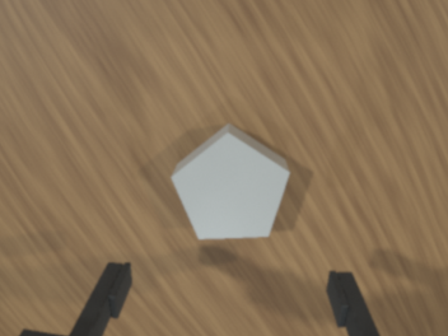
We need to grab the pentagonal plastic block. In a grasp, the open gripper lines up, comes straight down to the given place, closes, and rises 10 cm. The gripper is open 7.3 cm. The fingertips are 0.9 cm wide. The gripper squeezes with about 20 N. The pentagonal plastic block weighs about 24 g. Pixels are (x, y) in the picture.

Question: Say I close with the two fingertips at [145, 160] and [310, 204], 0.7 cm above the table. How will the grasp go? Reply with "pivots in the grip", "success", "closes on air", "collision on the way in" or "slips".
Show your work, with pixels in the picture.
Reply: Way in: clear.
The fingers overlap it by 1.1 cm from their tips.
Width at the pads: 4.3 cm
Once gripped, the pads press on it head-on.
Weight: about 24 g
Center of mass: [231, 185], 0.2 cm horizontally from the middle of where it's gripped
The pads can hold that.
Answer: success
